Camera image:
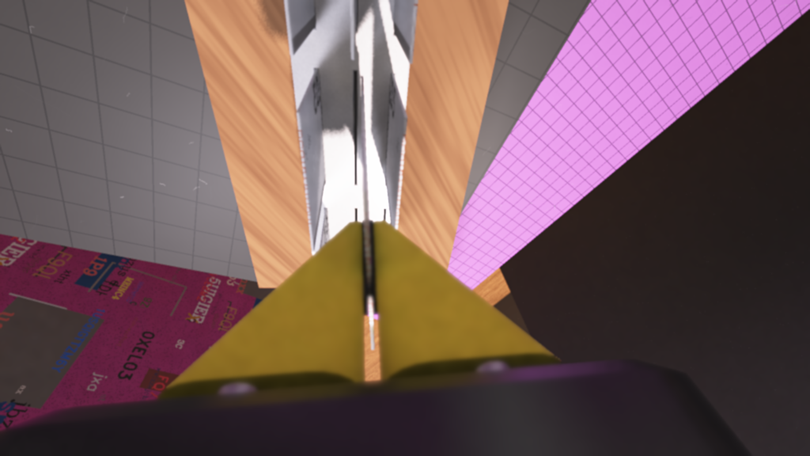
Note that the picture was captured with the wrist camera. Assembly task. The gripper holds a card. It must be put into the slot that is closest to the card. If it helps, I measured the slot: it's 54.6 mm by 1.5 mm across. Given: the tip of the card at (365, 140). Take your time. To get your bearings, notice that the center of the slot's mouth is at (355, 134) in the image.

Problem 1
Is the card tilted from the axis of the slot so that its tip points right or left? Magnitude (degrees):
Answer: 0°

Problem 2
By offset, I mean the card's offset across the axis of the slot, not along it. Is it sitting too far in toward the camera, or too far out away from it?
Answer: Too far in toward the camera

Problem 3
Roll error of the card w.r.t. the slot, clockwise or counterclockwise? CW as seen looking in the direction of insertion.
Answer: Counterclockwise

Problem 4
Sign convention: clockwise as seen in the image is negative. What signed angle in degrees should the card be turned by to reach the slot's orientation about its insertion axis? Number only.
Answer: -3

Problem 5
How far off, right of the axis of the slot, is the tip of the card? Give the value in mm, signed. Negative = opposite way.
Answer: 4.4

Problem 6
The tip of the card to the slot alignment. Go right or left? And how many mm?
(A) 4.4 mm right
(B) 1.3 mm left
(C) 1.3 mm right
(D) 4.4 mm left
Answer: D

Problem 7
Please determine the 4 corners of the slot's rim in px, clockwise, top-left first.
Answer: (353, 73), (357, 73), (357, 183), (354, 183)

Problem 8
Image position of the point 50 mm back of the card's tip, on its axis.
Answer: (367, 203)

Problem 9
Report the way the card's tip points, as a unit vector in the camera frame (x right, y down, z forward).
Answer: [-0.10, -0.61, 0.79]

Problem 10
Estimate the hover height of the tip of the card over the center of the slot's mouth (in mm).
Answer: 10.0 mm

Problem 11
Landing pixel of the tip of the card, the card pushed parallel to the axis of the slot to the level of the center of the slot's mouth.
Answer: (365, 132)

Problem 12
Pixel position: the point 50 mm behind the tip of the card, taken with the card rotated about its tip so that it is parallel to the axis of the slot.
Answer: (367, 203)

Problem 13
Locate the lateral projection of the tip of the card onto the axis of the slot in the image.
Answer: (355, 143)
